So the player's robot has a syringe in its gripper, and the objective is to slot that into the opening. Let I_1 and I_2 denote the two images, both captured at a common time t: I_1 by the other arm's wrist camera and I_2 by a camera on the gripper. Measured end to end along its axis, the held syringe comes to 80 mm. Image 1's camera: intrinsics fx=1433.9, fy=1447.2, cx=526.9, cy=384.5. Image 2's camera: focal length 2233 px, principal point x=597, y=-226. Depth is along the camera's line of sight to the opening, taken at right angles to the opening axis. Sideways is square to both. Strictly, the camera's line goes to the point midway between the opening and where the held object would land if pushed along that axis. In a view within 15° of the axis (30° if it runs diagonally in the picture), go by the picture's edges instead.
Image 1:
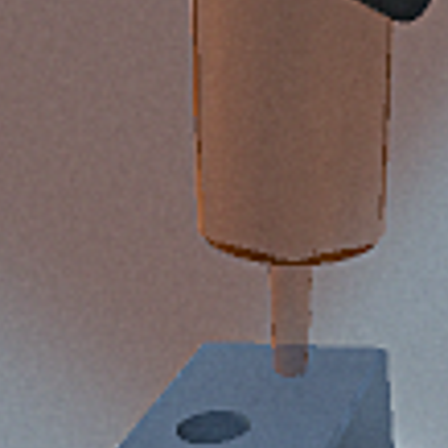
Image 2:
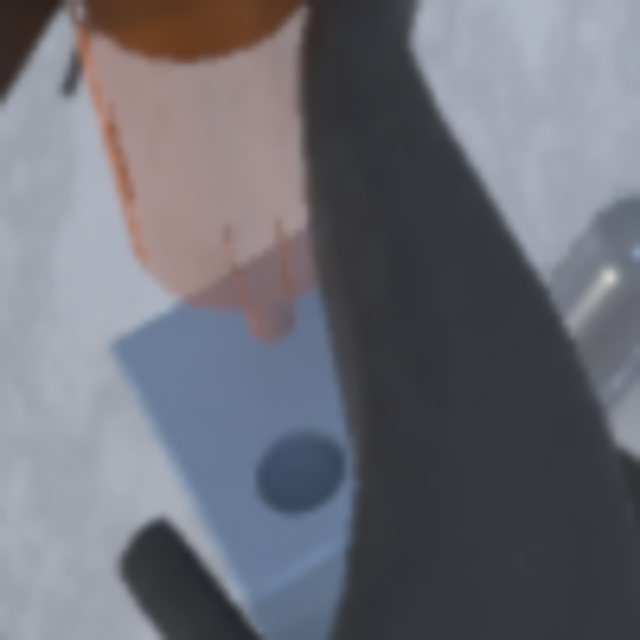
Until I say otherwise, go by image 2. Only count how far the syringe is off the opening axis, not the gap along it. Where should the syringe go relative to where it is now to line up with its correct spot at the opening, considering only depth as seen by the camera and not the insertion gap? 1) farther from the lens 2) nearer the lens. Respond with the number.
2
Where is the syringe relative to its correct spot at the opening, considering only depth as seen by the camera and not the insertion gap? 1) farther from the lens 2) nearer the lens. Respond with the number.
1
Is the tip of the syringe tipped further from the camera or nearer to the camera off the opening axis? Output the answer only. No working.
further
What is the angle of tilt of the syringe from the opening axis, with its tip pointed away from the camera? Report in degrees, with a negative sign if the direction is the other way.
4
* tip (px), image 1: x=290, y=368
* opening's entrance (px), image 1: x=213, y=427
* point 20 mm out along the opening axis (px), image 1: x=189, y=235
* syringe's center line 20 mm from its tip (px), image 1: x=291, y=195
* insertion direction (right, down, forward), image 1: [0.02, 0.90, 0.43]
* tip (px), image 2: x=272, y=323
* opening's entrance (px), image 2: x=301, y=471
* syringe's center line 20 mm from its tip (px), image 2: x=244, y=184
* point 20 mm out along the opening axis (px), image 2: x=233, y=338
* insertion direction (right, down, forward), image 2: [0.16, 0.70, 0.69]
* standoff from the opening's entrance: 0 mm
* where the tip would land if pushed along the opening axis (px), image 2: x=273, y=325
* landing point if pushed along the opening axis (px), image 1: x=290, y=371
